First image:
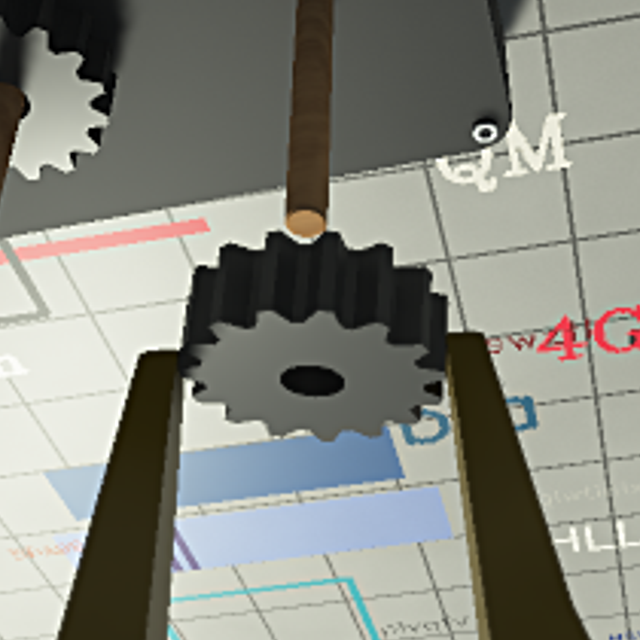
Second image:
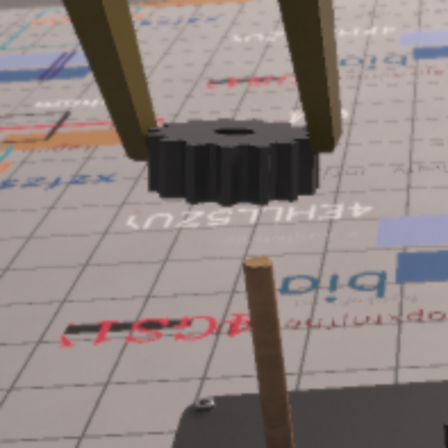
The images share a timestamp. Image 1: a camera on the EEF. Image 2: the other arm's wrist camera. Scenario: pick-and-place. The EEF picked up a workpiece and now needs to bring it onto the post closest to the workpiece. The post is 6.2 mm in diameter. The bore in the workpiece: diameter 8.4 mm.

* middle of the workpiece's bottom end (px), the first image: (319, 305)
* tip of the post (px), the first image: (306, 224)
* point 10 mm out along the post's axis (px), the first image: (304, 275)
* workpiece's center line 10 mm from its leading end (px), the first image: (313, 371)
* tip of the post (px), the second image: (257, 261)
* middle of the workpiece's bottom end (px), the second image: (234, 187)
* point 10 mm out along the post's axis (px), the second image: (252, 217)
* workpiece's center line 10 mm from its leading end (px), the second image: (234, 139)
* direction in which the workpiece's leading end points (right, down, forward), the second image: [-0.04, 0.98, 0.20]
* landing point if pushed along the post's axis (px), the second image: (243, 265)
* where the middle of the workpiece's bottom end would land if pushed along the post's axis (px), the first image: (321, 214)

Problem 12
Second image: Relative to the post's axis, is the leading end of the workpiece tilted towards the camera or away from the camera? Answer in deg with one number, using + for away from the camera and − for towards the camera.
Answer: -8.4

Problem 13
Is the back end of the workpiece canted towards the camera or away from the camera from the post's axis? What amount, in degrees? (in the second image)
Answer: away, 8.4°

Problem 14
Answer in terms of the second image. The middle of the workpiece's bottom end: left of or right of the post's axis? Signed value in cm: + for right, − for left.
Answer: -0.29

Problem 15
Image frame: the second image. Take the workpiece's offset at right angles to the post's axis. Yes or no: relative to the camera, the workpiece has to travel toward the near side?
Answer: No

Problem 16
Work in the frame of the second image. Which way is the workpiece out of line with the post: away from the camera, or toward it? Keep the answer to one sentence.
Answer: It is out of line toward the camera.

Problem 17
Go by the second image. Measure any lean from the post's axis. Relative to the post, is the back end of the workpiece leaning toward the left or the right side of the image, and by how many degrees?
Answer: Toward the right side, 7.2 degrees

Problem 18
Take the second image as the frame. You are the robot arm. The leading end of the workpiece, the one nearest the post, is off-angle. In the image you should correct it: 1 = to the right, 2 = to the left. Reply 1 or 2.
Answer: 1

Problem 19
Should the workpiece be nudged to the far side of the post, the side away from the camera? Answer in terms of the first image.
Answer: Yes

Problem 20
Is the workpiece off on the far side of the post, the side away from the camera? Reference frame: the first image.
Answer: No

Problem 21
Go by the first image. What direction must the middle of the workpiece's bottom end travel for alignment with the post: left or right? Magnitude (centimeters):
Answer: left, 0.22 cm

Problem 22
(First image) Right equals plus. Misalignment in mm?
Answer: 2.2 mm
